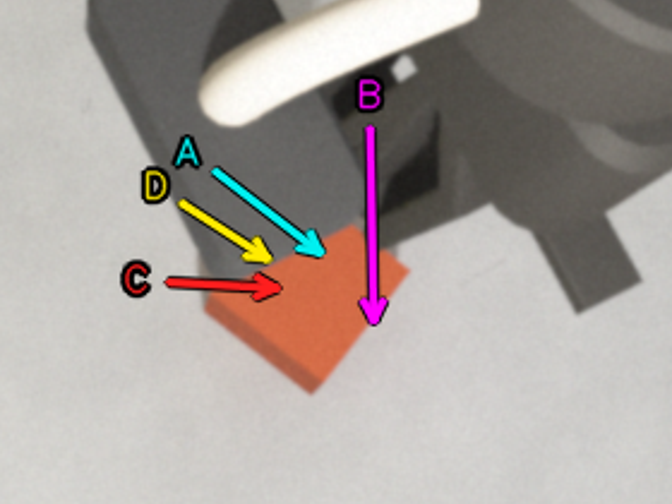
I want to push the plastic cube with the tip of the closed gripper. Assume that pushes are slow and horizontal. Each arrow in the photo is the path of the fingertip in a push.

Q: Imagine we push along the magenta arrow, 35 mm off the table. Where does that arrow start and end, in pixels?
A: From (370, 128) to (373, 320)

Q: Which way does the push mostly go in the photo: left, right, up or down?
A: down

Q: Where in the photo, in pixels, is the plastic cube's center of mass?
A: (304, 291)

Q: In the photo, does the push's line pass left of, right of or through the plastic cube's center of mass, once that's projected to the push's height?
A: Right of it

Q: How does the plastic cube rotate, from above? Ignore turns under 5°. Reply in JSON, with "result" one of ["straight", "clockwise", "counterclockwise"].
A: {"result": "clockwise"}
